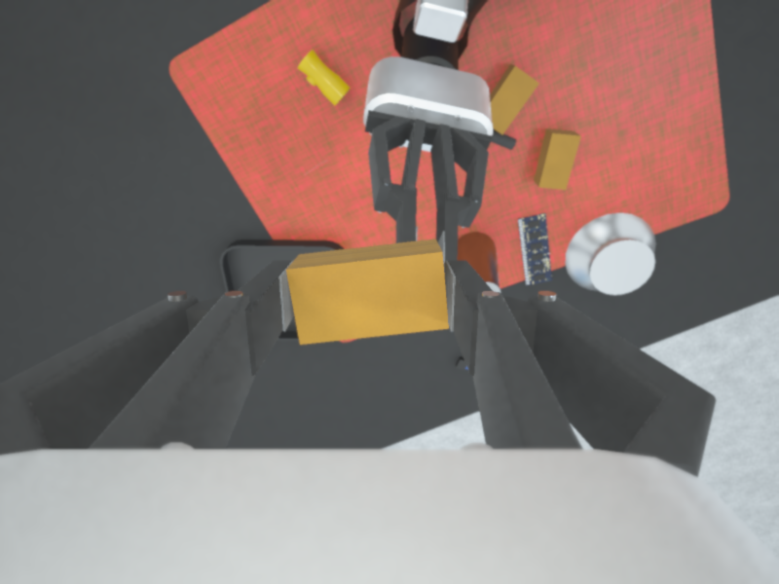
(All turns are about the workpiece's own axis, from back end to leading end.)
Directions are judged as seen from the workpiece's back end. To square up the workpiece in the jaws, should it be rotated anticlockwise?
no
